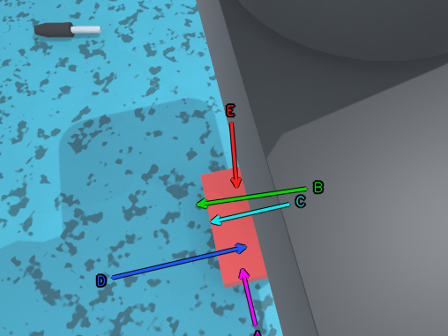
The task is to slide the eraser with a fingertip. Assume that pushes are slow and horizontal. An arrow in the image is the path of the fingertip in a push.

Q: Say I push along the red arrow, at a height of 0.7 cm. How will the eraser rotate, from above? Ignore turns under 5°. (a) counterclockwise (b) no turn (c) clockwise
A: b
